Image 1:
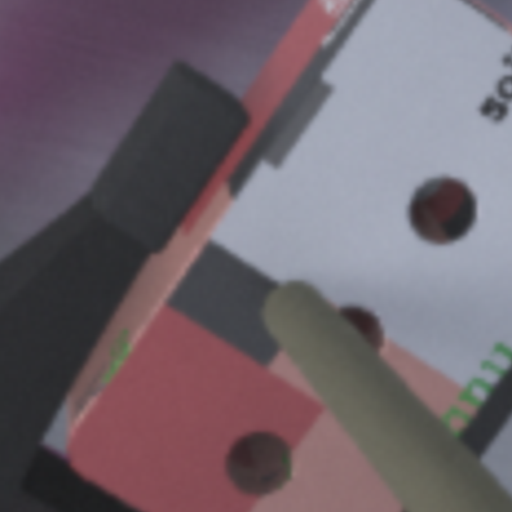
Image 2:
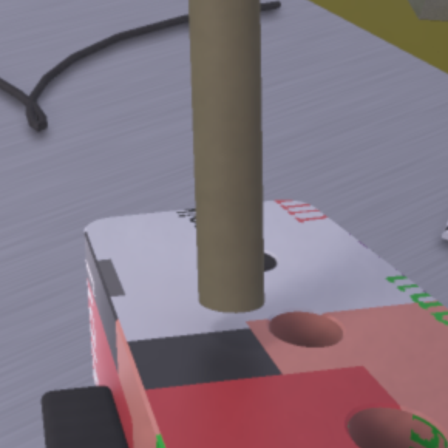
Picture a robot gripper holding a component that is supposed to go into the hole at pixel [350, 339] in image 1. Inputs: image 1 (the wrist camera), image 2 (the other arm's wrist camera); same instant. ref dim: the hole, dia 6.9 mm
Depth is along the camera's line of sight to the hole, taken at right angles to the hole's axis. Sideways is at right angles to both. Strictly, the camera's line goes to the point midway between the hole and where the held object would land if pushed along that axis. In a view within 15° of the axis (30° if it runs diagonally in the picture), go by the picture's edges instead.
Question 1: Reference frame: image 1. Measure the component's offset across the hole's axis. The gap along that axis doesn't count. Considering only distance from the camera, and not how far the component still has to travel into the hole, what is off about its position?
It is too close to the camera

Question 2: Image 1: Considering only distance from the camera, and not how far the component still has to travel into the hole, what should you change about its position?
Move it farther from the camera

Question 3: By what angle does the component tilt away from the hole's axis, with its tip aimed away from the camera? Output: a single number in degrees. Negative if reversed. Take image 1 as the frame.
+3

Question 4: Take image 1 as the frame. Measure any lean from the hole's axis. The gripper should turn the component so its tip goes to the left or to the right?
So the tip goes to the right.

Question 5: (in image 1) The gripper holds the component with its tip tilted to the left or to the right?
The tip is tilted to the left.

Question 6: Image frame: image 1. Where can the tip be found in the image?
(294, 311)

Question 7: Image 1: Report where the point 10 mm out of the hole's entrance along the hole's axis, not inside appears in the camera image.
(366, 376)

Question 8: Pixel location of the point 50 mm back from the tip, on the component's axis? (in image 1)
(433, 475)

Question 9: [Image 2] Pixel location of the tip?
(231, 300)

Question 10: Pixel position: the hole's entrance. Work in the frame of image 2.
(305, 326)

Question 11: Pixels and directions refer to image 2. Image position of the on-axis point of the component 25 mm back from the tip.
(224, 40)

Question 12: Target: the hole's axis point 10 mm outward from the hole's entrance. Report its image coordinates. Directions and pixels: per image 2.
(309, 234)

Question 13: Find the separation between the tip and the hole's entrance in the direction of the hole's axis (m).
0.004 m

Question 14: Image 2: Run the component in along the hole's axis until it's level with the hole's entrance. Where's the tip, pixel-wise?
(230, 334)

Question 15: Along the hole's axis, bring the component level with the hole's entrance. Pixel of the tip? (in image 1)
(290, 299)

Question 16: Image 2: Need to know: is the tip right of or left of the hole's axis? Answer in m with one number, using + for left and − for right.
+0.007

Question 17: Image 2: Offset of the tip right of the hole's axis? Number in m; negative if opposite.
-0.007
